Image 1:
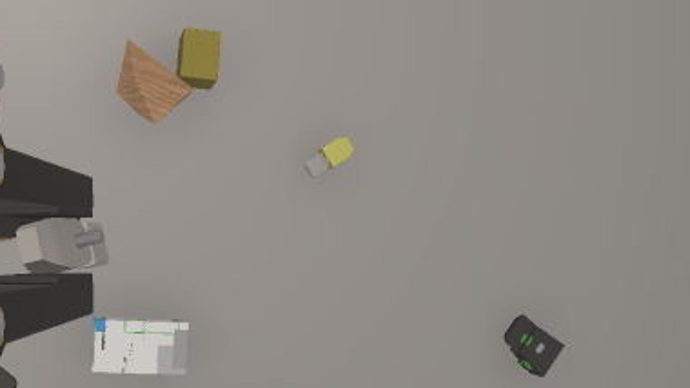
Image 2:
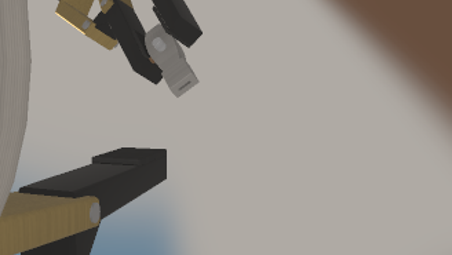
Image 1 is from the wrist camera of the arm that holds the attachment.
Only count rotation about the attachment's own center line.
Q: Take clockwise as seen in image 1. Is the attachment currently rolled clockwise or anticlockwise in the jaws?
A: anticlockwise
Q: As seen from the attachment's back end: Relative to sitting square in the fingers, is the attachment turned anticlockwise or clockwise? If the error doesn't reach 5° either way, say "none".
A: anticlockwise
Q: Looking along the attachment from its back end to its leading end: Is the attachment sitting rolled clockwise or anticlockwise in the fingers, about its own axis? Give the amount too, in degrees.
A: 13.7° anticlockwise
